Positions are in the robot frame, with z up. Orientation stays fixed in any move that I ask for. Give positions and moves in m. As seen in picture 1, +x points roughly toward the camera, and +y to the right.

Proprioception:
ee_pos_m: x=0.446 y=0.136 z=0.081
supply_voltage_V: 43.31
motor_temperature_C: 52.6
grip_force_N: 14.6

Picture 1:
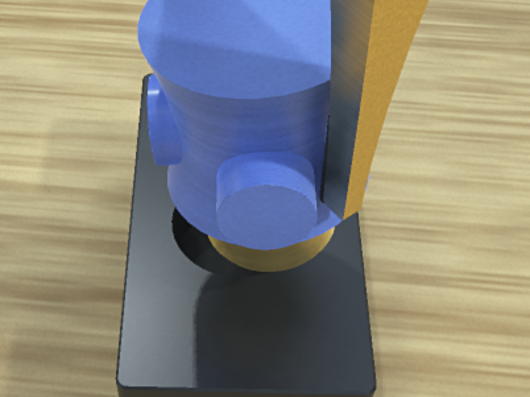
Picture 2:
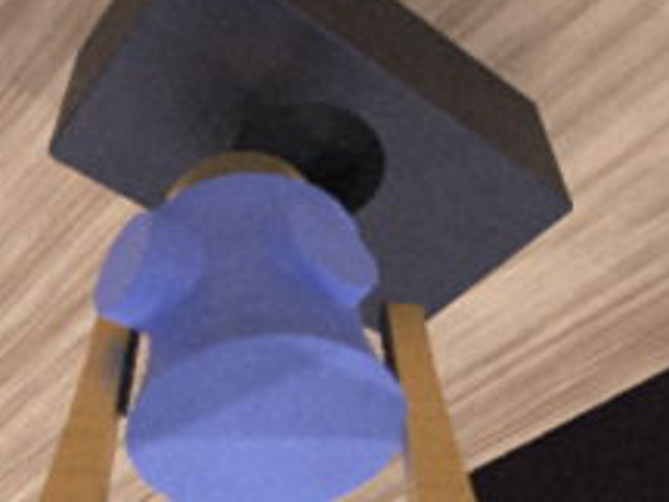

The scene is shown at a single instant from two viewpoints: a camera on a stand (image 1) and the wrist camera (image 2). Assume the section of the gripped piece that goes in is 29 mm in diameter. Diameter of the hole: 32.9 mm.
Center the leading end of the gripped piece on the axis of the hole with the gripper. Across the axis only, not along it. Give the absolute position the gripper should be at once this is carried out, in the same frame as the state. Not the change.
x=0.434 y=0.129 z=0.081
